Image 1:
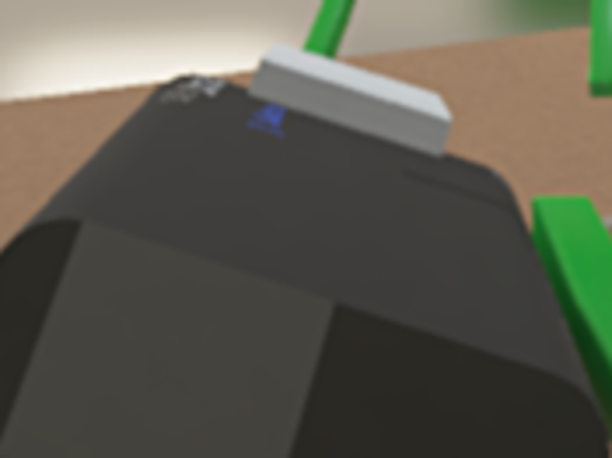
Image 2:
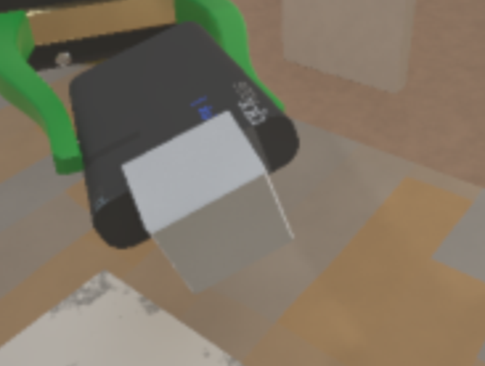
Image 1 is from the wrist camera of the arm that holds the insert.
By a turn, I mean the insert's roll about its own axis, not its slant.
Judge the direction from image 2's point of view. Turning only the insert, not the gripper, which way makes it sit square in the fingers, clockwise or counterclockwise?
clockwise
